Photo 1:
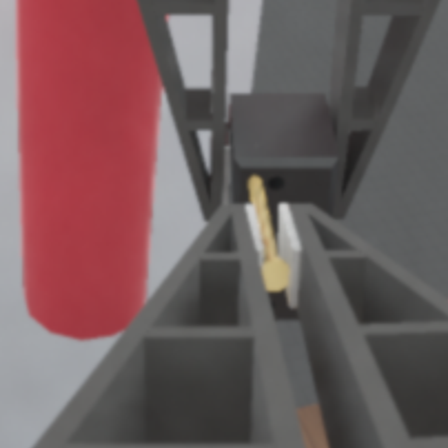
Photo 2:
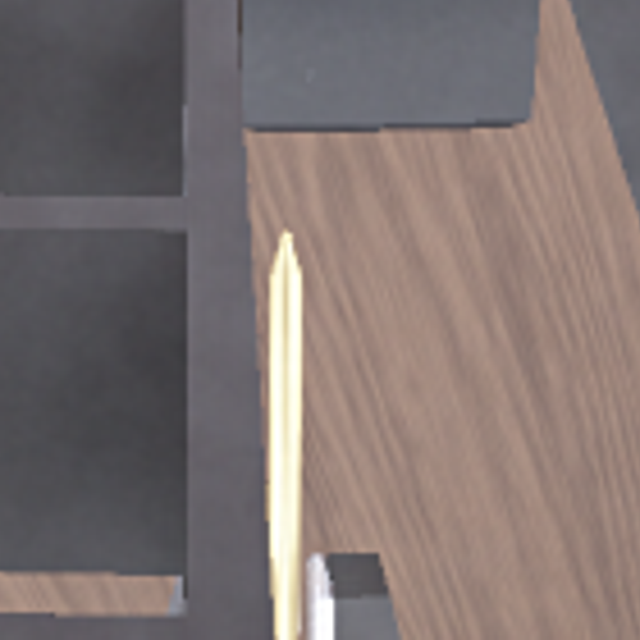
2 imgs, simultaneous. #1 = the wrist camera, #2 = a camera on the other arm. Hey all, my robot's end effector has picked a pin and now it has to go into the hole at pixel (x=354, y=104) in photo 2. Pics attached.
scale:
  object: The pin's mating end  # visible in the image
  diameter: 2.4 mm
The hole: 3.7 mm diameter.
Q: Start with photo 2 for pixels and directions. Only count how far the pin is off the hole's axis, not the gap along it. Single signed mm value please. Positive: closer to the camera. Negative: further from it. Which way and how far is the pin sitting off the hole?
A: 8

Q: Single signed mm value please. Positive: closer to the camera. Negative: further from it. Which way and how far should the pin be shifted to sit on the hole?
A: -8

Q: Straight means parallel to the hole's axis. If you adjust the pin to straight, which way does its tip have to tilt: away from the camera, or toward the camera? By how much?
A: Toward the camera, 18.6 degrees

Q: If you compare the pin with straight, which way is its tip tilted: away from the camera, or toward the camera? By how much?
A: Away from the camera, 18.6 degrees

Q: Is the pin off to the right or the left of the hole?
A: It's off to the left.

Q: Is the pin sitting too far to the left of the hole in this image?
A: Yes
